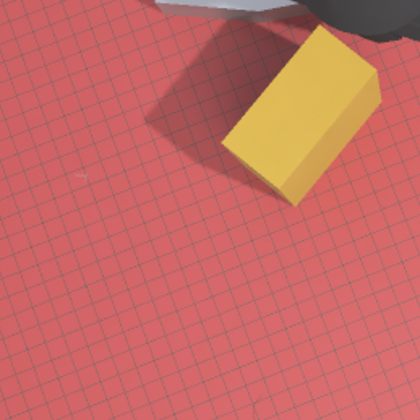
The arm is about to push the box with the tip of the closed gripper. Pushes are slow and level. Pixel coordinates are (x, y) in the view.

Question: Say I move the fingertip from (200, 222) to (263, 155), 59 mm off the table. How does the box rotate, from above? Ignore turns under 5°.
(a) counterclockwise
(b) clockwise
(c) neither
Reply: c
